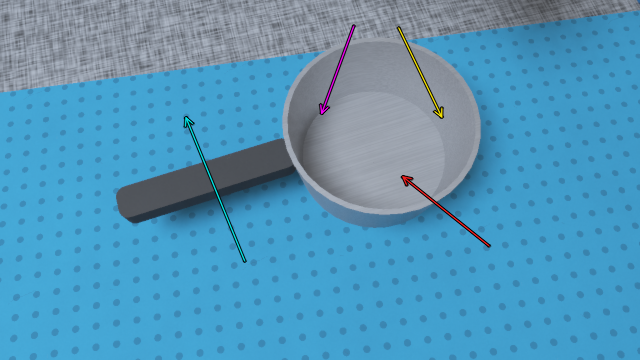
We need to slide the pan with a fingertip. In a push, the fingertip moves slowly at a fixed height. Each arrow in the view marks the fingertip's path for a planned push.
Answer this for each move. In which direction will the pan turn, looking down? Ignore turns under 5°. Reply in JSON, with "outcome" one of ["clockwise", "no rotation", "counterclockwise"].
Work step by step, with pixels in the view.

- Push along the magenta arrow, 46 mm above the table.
Center of mass: (366, 146)
Path: (353, 25) to (321, 113)
Looking along the push, its line passes 36 mm right of the center of mass.
Pushing on the right turns it counterclockwise.
Answer: {"outcome": "counterclockwise"}
